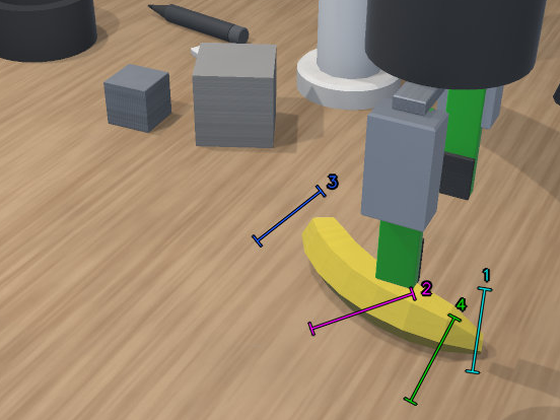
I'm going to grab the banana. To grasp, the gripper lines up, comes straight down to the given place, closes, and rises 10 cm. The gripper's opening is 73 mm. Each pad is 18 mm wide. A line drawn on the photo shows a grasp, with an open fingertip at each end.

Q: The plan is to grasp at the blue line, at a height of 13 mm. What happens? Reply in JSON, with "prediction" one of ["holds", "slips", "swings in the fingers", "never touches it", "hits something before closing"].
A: {"prediction": "never touches it"}
